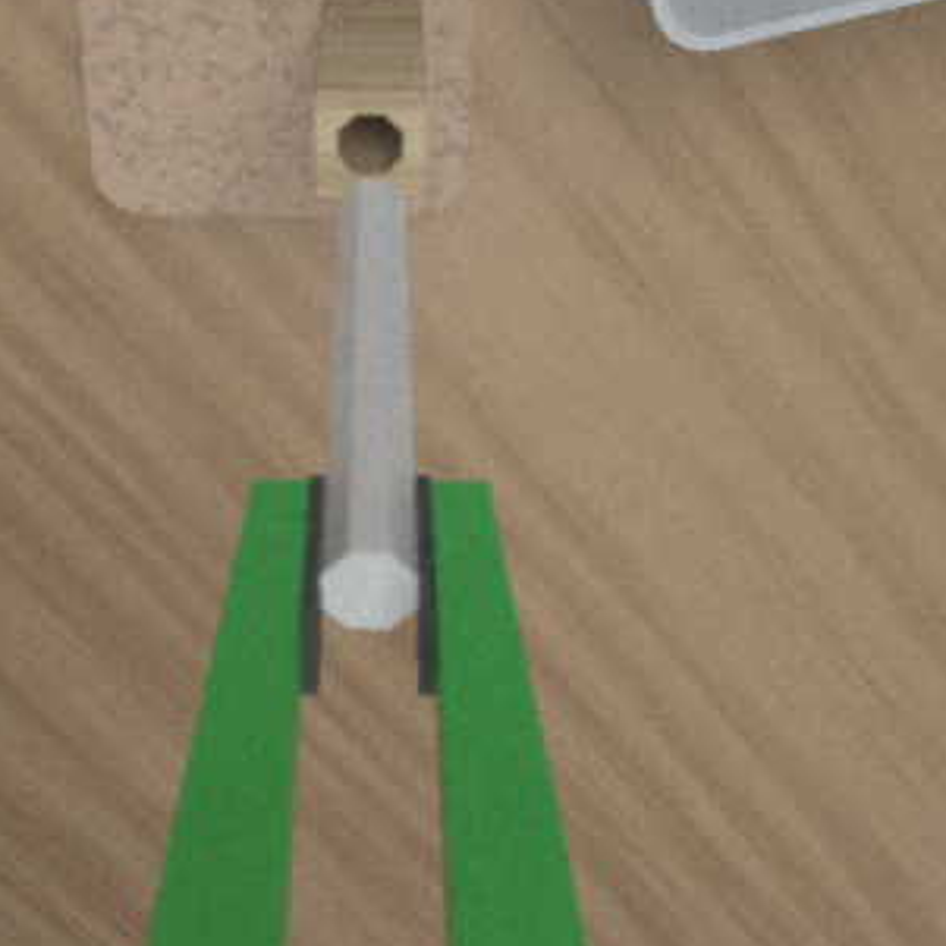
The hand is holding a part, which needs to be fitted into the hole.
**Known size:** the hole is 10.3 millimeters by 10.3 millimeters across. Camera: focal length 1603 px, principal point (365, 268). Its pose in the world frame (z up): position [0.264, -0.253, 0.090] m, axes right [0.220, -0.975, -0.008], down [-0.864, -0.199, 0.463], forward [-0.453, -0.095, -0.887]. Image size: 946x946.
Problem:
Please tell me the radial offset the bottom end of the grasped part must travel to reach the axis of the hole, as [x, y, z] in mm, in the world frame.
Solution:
[0.3, 0.6, 0.0]
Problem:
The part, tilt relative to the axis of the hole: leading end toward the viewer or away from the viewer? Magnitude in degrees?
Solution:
0°
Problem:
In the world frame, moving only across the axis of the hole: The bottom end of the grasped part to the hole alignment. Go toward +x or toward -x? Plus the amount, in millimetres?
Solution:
0 mm
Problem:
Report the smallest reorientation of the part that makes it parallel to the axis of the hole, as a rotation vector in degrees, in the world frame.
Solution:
[0, 0, 0]
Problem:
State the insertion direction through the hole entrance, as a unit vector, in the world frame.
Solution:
[0.00, 0.00, -1.00]
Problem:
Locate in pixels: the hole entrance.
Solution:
(370, 146)
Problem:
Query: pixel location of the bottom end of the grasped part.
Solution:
(372, 210)
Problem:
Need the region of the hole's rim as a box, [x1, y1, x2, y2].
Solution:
[337, 115, 402, 175]
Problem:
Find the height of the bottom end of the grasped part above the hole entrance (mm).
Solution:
23 mm
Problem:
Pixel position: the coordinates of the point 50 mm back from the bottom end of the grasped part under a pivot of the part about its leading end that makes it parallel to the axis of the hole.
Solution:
(371, 394)
